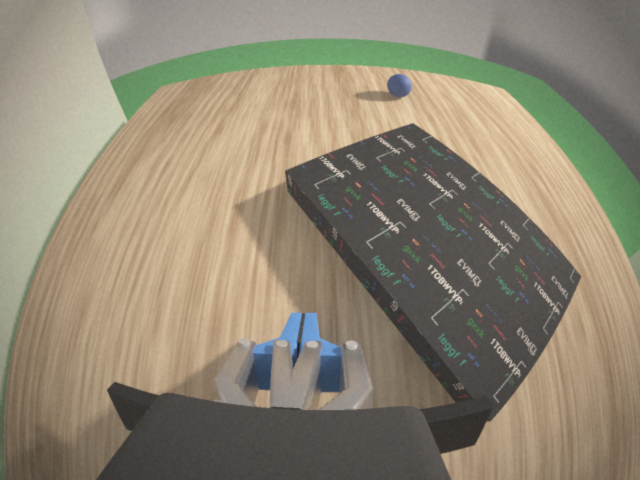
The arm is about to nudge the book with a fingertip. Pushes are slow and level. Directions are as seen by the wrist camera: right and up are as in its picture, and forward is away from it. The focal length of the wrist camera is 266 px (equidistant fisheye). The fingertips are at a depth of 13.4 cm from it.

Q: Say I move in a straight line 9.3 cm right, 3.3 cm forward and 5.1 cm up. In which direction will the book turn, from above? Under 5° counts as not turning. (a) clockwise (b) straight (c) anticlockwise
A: b

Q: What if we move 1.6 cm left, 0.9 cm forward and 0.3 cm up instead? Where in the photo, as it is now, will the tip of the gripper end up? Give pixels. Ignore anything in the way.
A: [276, 317]

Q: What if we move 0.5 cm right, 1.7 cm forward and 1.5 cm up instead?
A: [314, 294]

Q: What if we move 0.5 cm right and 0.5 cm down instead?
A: [314, 337]
